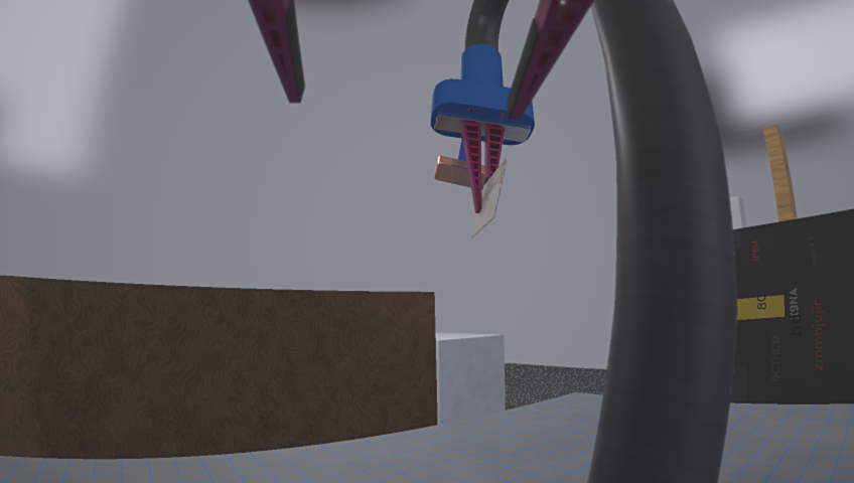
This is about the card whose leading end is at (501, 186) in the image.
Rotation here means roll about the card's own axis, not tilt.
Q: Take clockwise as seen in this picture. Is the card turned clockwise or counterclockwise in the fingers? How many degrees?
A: clockwise, 9°
